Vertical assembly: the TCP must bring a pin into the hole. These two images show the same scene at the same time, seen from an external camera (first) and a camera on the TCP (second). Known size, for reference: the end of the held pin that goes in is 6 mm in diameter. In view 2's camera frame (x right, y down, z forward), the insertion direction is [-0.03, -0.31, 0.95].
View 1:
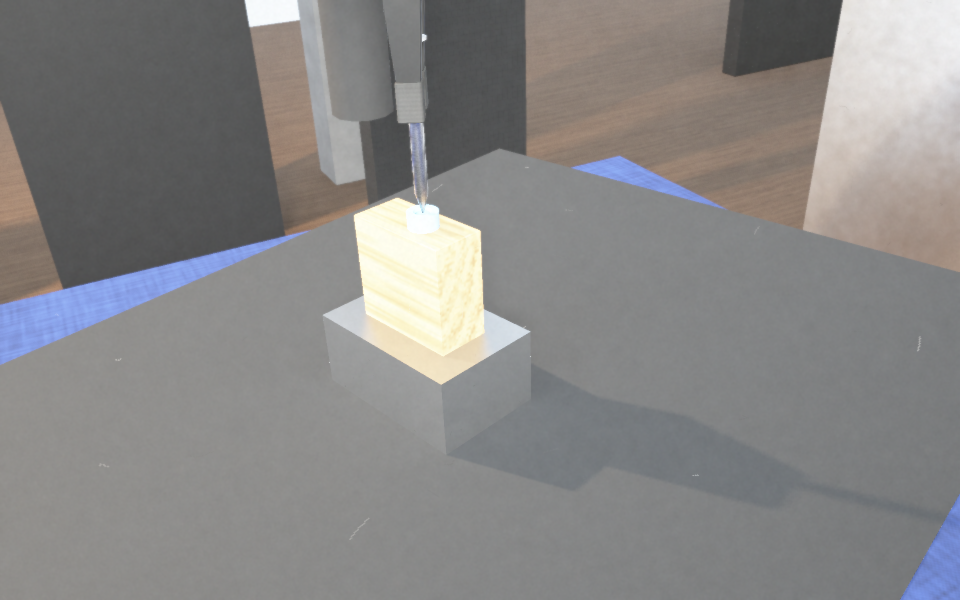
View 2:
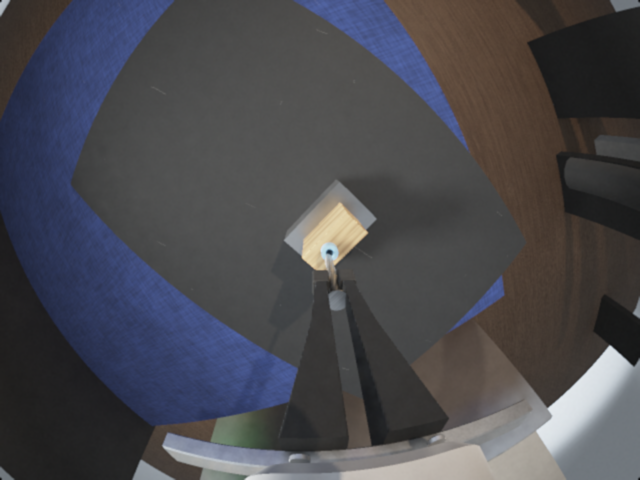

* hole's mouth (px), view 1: (422,211)
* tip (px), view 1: (423,212)
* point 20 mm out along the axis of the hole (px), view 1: (419,166)
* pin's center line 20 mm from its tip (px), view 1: (419,168)
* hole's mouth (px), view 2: (329,253)
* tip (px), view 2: (327,254)
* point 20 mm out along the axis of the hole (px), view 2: (331,262)
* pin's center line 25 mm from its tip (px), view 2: (330,266)
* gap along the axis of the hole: 0.2 mm
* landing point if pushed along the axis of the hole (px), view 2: (327,253)
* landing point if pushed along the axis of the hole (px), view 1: (423,212)
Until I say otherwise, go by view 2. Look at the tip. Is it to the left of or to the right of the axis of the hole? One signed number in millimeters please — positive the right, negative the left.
-1.9
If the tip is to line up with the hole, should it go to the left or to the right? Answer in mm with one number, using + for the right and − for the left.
1.9
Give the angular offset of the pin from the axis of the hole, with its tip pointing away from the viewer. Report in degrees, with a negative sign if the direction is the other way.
0
